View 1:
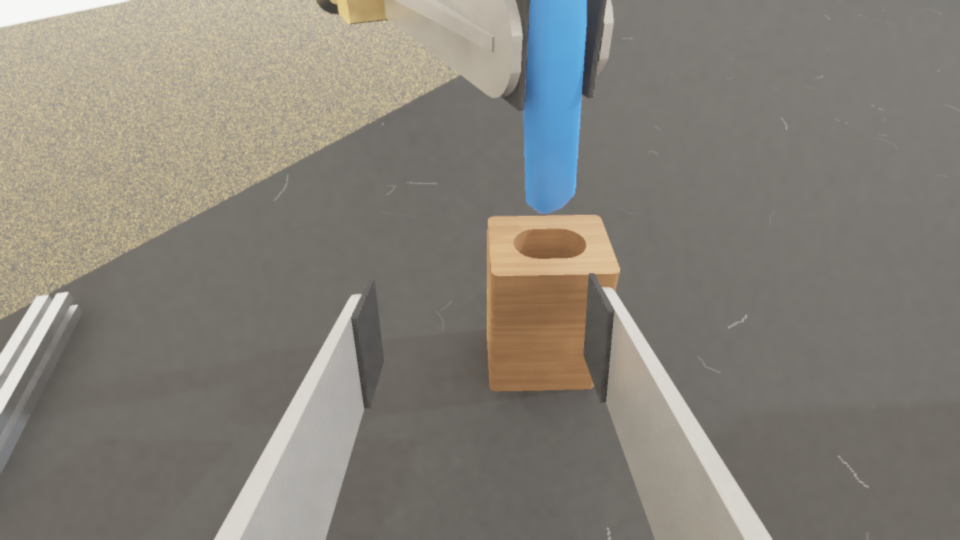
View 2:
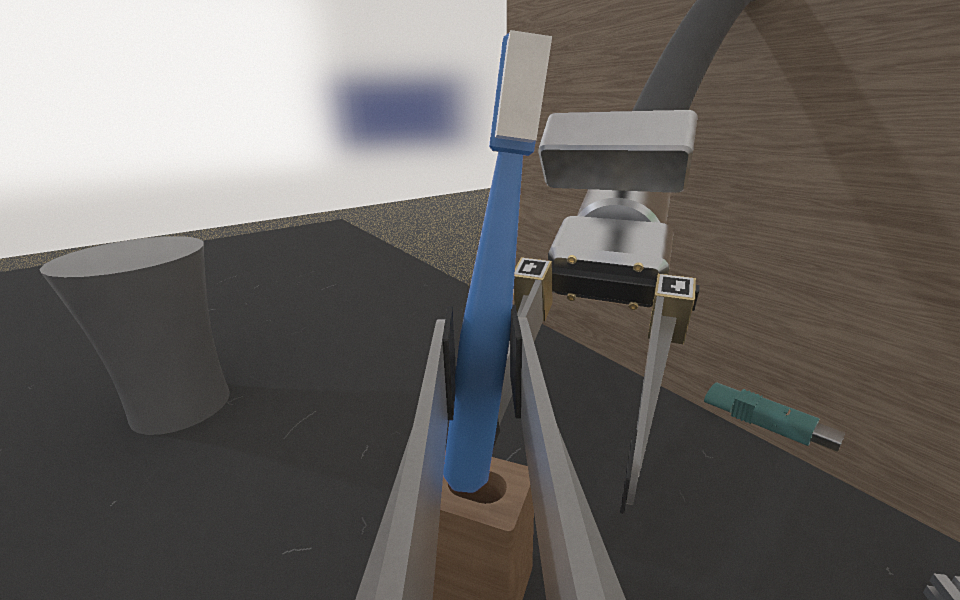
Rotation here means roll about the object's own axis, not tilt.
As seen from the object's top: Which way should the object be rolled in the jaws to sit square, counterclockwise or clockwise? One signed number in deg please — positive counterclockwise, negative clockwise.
-1
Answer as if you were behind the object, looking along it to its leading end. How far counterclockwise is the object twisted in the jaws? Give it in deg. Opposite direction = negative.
1
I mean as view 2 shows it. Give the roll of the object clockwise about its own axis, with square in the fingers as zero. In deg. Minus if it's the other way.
-1
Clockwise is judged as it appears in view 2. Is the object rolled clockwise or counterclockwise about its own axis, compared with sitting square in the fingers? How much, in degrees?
1° counterclockwise
